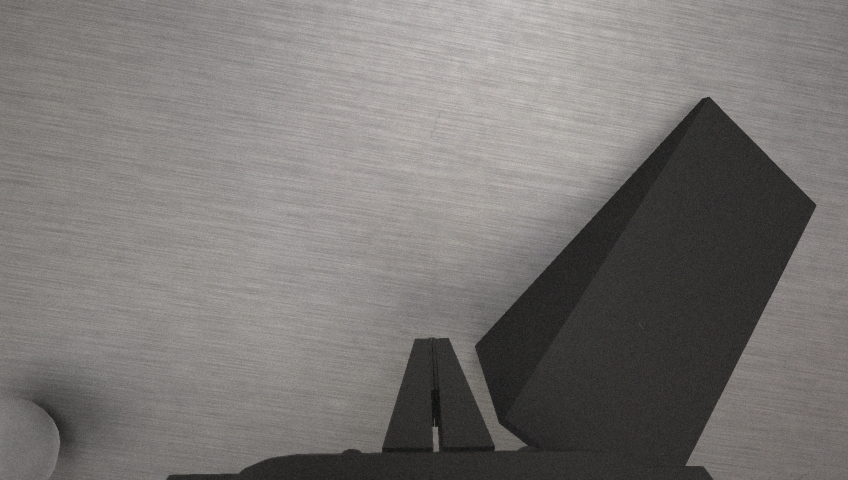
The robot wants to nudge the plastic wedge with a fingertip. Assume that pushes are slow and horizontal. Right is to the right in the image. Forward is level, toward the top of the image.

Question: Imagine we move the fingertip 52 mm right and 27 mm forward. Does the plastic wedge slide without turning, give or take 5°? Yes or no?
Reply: No
